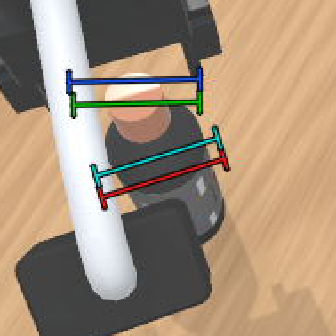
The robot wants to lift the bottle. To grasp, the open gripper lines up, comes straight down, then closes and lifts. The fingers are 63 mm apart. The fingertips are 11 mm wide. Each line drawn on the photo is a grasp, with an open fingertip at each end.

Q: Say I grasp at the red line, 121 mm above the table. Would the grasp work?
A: No.
